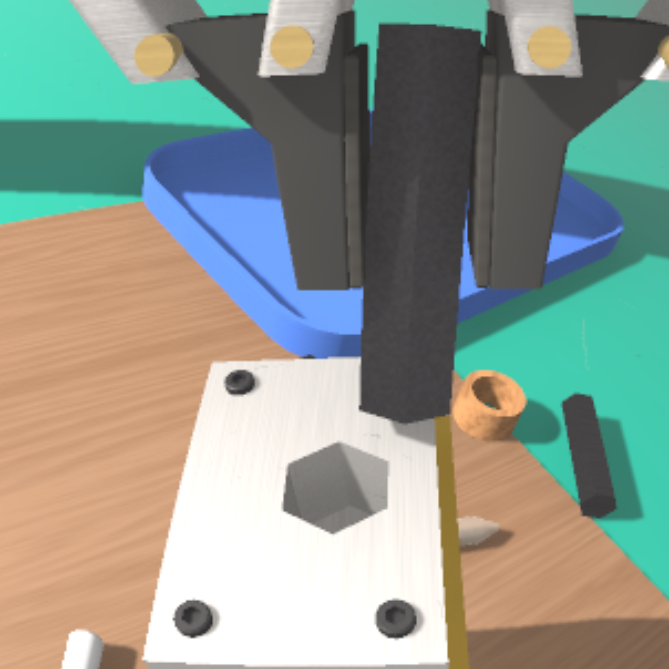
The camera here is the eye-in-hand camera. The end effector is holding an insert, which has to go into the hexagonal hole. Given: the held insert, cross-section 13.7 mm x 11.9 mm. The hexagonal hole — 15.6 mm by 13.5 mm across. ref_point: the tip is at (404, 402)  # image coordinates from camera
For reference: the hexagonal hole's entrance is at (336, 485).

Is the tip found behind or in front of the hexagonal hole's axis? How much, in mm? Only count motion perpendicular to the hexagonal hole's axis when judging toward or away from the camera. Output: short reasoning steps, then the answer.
Tip at (404, 402), hexagonal hole at (336, 485)
Gap along the axis ≈ 3.9 mm
Pushed straight in, it lands at (406, 422)
Its miss has a component of 54.6 px away from the viewer
Scale that way ≈ 5.55 px/mm
Offset = 54.6 / 5.55 = 9.8 mm
Answer: Behind, 9.8 mm
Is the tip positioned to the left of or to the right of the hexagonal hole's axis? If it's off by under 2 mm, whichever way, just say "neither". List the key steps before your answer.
Tip at (404, 402), hexagonal hole at (336, 485)
Gap along the axis ≈ 3.9 mm
Pushed straight in, it lands at (406, 422)
Its miss has a component of 77.6 px to the right
Scale that way ≈ 7.48 px/mm
Offset = 77.6 / 7.48 = 10.4 mm
Answer: Right
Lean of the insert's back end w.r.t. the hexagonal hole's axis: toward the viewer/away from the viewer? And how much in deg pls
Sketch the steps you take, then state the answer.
If it were straight, the insert would be seen about 46° from end-on
It's seen about 66° from end-on
Its back end leans 66 - 46 = 20° away from the viewer, so its tip points toward the viewer
Answer: Away, 20°
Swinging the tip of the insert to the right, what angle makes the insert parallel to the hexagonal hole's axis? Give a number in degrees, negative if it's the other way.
8
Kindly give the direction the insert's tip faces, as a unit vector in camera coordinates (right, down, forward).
[-0.09, 0.94, 0.32]
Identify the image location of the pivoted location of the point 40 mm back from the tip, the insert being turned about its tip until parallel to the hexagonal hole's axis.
(389, 122)
